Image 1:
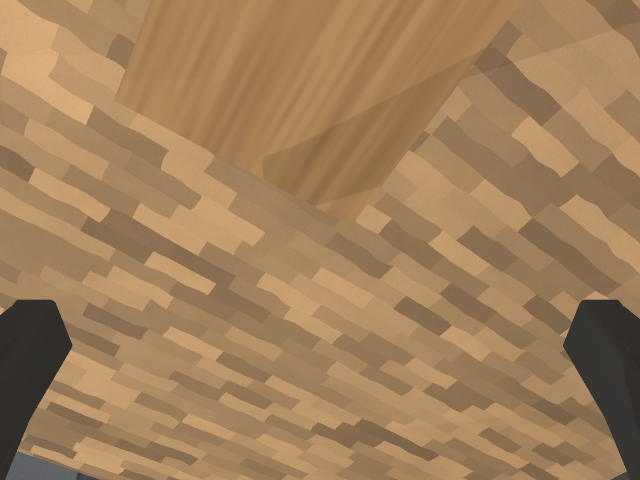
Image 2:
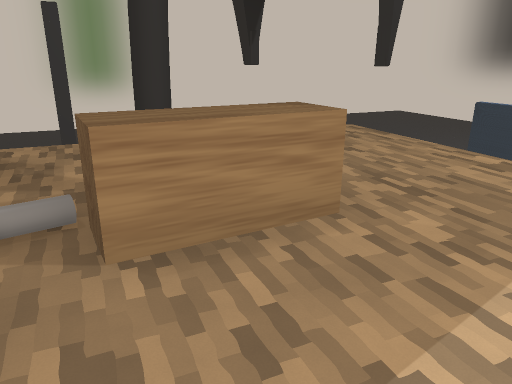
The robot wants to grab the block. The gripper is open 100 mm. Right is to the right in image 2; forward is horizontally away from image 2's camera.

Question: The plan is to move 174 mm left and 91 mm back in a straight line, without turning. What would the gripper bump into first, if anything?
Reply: Nothing
